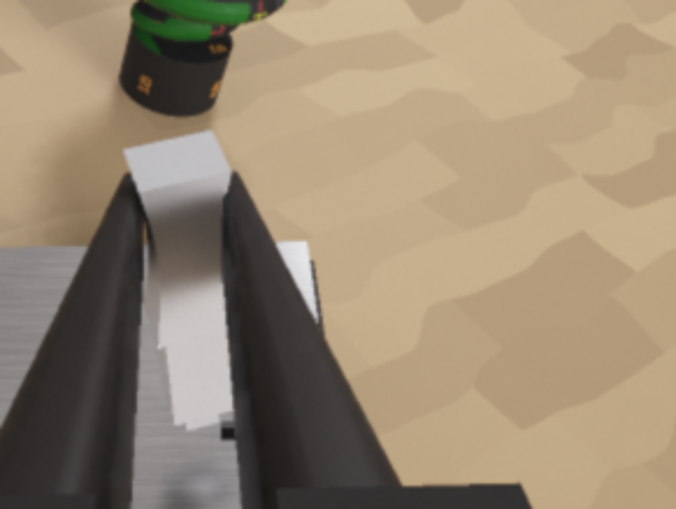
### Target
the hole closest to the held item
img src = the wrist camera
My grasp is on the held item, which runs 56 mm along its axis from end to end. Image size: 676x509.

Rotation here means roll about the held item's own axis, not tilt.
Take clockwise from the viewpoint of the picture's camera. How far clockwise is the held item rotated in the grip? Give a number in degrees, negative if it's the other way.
-15
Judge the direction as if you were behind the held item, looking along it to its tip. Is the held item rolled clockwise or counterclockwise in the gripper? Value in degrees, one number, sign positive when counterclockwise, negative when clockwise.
15
